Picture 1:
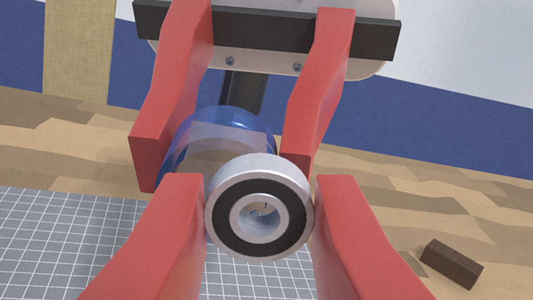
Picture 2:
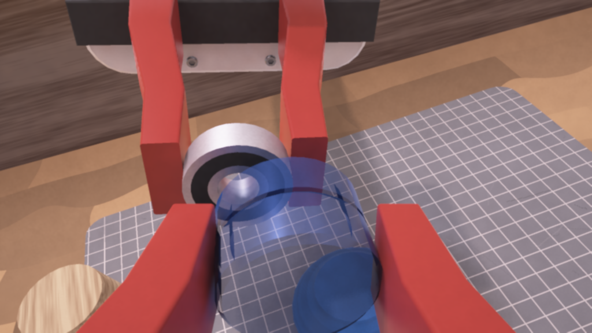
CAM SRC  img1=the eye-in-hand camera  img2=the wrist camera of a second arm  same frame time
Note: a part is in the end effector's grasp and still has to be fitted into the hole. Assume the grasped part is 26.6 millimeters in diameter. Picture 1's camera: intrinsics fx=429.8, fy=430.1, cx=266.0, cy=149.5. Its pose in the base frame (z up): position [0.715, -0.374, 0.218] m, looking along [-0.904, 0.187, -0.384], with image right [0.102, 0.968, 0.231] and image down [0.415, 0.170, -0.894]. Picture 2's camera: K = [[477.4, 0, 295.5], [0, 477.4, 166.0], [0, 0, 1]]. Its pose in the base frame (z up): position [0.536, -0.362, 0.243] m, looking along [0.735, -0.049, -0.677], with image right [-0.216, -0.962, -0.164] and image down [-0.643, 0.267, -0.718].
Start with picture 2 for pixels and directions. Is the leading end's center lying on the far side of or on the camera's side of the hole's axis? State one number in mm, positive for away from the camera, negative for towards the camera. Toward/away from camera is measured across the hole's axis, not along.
-3.8
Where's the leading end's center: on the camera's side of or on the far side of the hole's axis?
camera's side
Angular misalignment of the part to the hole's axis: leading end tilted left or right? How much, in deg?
0°
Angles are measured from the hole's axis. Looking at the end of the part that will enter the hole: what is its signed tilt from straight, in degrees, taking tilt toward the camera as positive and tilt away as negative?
-2°
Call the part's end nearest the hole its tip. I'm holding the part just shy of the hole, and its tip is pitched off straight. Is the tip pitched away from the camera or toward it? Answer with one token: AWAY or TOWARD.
AWAY
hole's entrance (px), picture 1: (218, 194)
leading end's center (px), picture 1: (259, 199)
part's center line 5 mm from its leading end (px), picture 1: (259, 210)
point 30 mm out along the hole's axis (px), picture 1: (206, 272)
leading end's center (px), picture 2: (238, 189)
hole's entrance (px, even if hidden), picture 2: (287, 214)
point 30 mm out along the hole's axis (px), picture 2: (274, 141)
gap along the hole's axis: 6.8 mm
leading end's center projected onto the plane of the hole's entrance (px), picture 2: (239, 208)
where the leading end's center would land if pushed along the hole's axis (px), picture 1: (259, 185)
